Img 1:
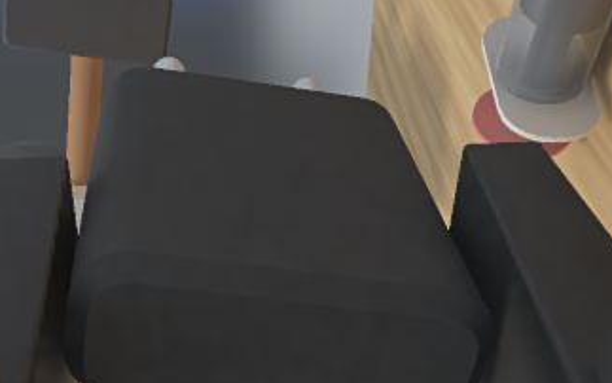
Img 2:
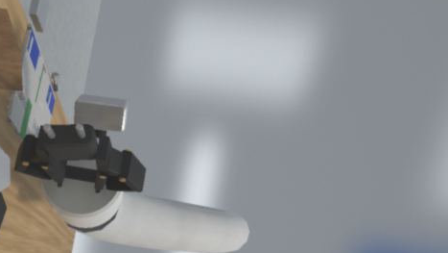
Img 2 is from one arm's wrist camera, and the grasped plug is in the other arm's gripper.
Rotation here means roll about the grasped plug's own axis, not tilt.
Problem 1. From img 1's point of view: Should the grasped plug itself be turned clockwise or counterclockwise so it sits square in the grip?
Counterclockwise
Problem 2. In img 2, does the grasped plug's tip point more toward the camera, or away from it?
Toward
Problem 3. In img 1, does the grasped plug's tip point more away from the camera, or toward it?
Away
